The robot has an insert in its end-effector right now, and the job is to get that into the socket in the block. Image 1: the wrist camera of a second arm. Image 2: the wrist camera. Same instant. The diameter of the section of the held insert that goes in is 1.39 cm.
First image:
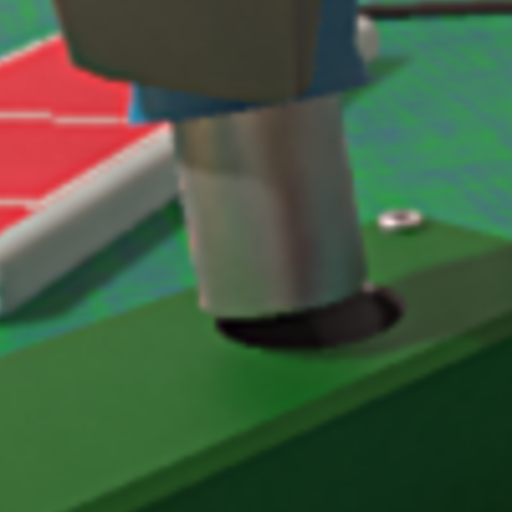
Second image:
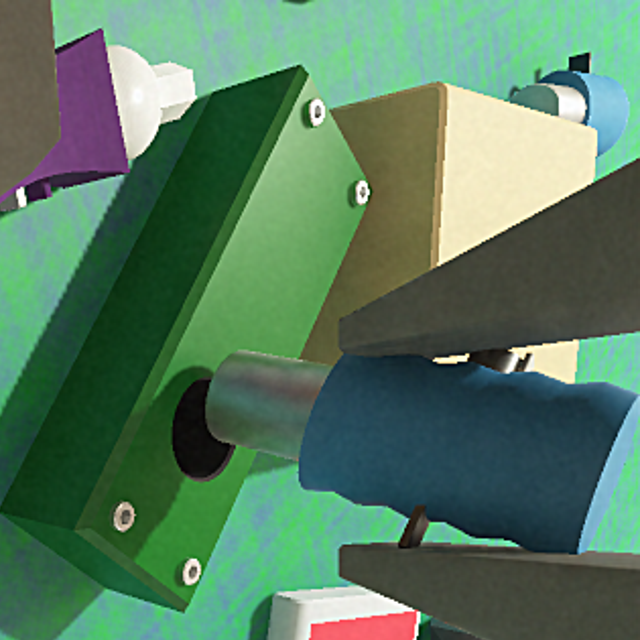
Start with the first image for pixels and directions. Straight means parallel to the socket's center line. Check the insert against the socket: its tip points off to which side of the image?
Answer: Right
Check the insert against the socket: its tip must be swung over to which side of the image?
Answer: Left
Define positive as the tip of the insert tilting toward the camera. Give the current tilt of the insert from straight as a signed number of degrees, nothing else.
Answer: 11
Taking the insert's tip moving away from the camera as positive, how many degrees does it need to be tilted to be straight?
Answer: 11°
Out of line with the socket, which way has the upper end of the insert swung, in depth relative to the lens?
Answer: Away from the lens
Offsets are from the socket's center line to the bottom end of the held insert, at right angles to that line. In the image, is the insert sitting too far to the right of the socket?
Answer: No
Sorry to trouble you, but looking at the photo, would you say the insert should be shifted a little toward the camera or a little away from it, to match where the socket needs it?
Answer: away
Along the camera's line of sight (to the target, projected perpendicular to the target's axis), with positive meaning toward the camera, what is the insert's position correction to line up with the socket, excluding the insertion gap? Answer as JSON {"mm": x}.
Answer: {"mm": -5.1}
